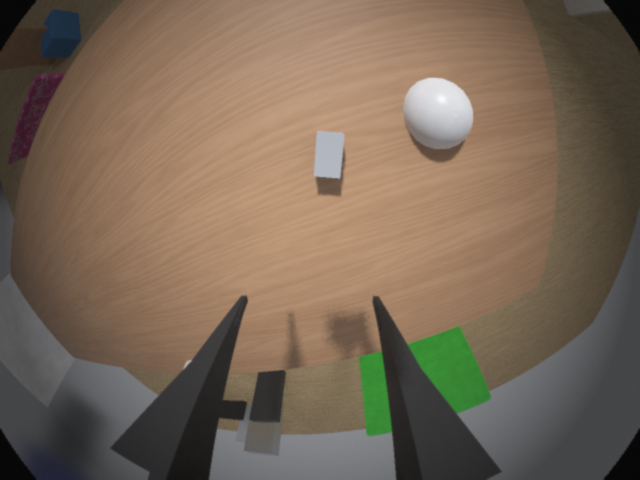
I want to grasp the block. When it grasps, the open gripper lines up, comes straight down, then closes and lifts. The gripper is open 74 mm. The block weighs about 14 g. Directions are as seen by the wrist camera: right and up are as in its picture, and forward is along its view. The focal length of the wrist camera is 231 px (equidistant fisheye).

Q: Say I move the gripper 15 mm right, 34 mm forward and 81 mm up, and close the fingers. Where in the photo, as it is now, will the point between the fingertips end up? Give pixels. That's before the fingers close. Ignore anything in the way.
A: (331, 175)

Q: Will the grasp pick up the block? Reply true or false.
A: false

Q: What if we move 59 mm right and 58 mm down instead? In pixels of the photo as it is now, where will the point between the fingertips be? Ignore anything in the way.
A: (398, 377)

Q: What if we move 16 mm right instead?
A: (337, 299)
